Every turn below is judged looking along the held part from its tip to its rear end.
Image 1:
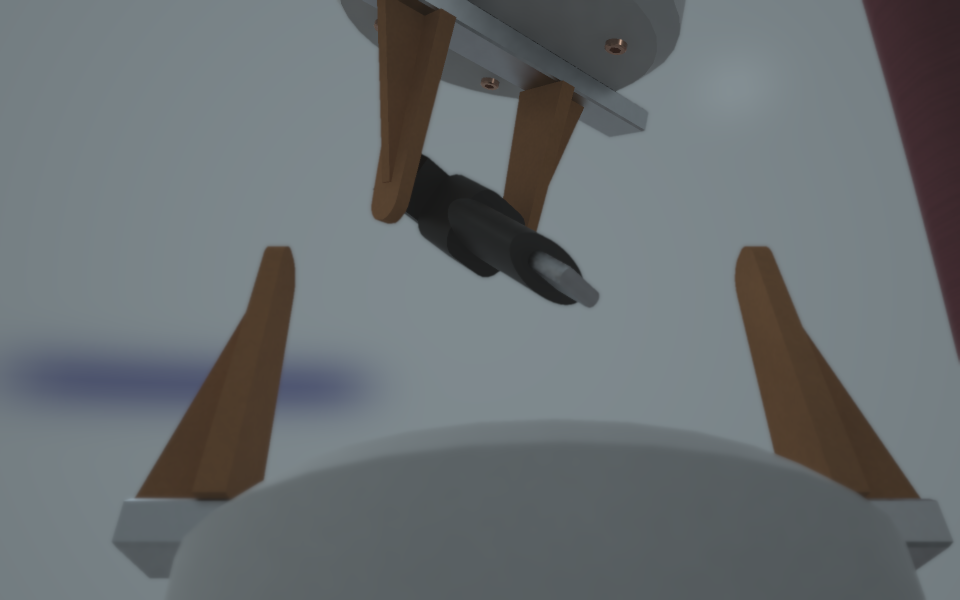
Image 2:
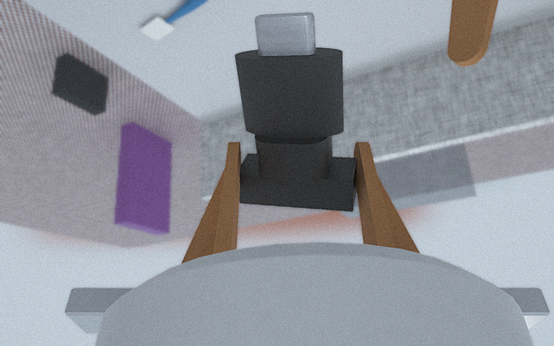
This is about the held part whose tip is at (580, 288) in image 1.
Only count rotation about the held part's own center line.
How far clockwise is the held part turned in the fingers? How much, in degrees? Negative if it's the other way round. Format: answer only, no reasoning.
15
